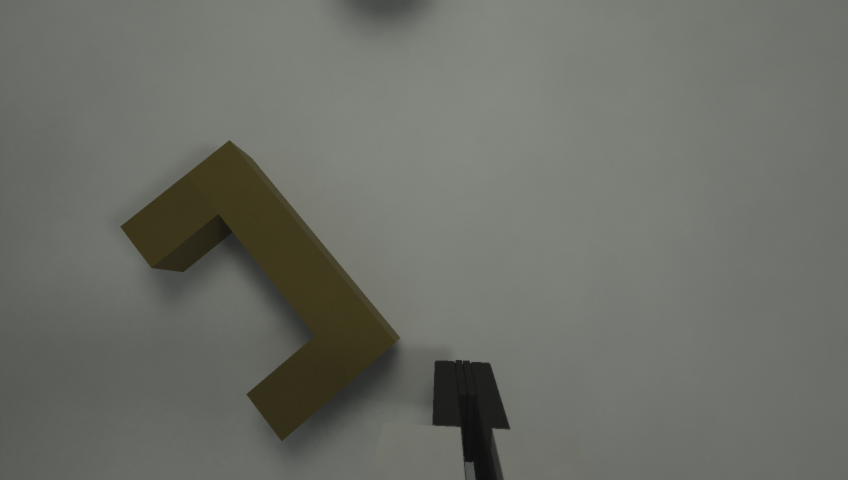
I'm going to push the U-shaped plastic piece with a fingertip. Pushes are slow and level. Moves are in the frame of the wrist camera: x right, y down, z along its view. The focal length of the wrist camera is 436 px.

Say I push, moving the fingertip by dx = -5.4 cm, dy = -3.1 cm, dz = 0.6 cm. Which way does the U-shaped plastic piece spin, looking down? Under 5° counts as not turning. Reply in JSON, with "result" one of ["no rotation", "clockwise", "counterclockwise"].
{"result": "no rotation"}

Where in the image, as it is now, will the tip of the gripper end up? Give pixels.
(310, 298)

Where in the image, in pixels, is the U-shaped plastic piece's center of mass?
(276, 274)

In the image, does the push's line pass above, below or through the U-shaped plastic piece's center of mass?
Through it

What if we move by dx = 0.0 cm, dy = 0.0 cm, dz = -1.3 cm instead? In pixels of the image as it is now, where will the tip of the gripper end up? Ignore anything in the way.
(464, 402)
